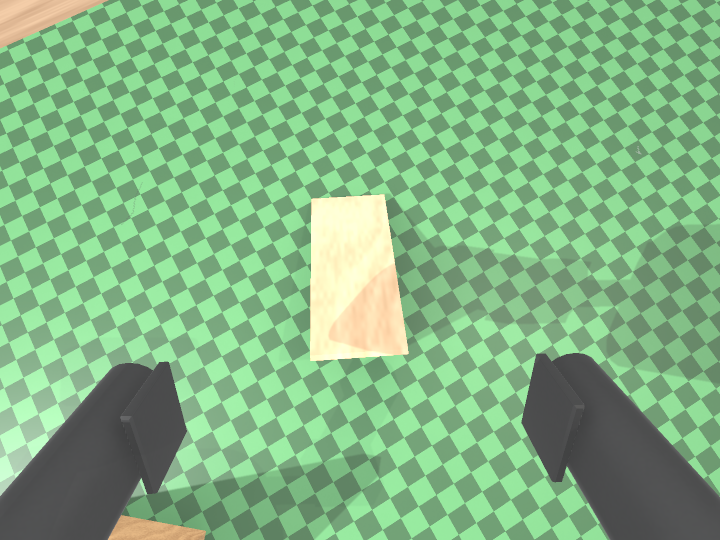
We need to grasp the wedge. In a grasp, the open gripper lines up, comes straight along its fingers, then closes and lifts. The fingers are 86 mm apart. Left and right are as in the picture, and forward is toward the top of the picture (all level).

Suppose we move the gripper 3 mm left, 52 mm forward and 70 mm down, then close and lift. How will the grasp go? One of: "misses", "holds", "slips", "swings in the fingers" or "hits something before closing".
holds
